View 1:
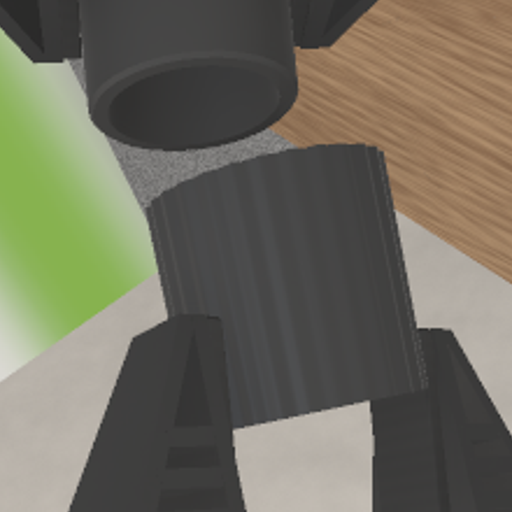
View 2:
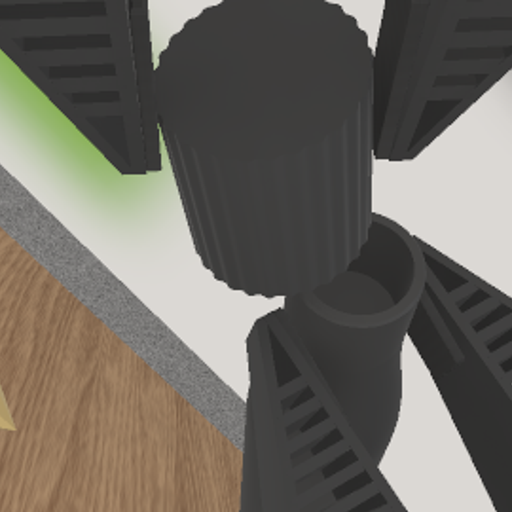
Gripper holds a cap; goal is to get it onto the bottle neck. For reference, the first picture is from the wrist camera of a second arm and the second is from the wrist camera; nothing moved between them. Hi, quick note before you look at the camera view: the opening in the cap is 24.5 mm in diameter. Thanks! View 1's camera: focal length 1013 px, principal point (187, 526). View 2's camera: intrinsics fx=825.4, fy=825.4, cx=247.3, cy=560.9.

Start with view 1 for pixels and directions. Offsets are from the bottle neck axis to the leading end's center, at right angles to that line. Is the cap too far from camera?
Yes

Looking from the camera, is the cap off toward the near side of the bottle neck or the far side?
Far side

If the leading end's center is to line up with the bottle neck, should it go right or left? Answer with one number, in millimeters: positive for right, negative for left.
-7
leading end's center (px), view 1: (263, 186)
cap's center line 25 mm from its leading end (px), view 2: (263, 92)
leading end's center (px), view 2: (280, 221)
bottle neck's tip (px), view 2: (358, 265)

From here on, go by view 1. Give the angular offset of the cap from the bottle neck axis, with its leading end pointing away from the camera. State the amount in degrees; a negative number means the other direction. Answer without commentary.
-8

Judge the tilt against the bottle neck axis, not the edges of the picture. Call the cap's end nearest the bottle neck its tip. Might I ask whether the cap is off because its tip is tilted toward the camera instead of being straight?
Yes
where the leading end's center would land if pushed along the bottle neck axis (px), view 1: (259, 145)
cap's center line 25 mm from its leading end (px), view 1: (304, 388)
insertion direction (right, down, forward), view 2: [-0.03, 0.28, 0.96]
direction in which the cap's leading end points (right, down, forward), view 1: [-0.21, -0.97, -0.08]
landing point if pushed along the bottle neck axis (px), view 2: (278, 241)
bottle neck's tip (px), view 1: (193, 108)
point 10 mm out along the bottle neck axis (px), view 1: (202, 197)

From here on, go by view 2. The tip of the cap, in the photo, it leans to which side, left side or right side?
right

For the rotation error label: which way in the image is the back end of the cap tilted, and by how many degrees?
Left, 10°
